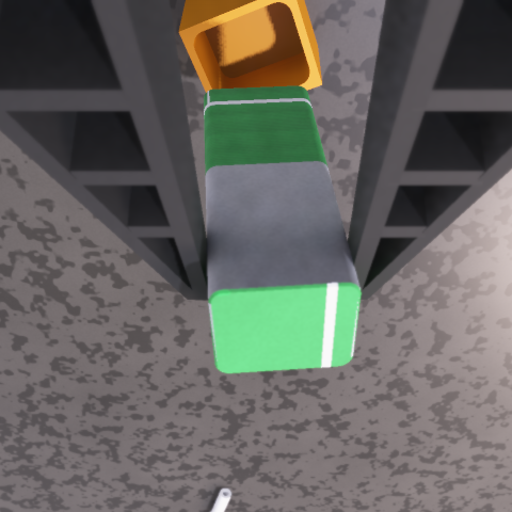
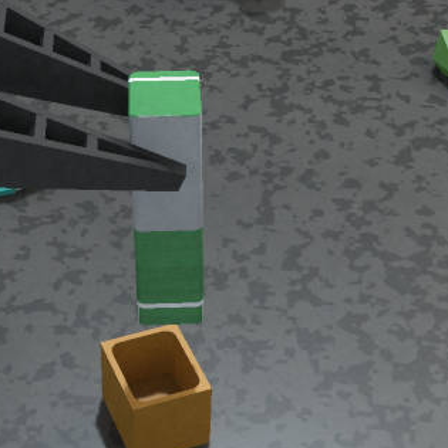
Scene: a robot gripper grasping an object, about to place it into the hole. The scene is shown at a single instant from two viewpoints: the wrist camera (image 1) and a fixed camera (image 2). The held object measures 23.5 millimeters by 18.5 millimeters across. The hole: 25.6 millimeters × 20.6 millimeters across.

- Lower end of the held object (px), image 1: [256, 127]
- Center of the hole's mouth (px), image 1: [252, 59]
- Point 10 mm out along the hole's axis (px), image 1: [252, 77]
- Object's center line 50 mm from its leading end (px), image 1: [275, 260]
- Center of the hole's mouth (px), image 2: [155, 365]
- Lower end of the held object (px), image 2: [170, 299]
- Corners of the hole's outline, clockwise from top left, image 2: [108, 345], [172, 328], [203, 385], [136, 403]
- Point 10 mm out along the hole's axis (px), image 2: [155, 341]
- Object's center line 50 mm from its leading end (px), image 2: [166, 152]
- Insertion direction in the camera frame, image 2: [-0.01, 0.78, 0.63]
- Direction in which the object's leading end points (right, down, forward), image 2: [0.02, 0.82, 0.57]
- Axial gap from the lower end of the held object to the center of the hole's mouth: 25.6 mm
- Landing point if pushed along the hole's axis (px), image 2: [169, 362]
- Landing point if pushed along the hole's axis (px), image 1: [258, 76]

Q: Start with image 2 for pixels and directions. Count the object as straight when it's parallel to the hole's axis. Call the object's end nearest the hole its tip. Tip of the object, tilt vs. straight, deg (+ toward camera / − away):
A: 4°

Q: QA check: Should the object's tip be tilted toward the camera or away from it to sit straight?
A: The tip should be tilted 4° away from the camera.

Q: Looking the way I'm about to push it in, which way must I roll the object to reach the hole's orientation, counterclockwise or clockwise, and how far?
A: Counterclockwise, 20°.

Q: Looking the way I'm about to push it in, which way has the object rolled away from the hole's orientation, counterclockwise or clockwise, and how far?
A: Clockwise, 20°.

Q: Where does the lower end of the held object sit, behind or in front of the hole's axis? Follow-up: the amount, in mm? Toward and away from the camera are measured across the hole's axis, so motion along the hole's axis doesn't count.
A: Behind, 1.3 mm

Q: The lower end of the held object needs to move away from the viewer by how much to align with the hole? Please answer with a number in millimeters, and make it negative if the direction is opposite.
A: -1.3

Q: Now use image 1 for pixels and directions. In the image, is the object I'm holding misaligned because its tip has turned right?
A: No

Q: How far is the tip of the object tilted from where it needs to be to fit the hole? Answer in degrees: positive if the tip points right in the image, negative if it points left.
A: -4°
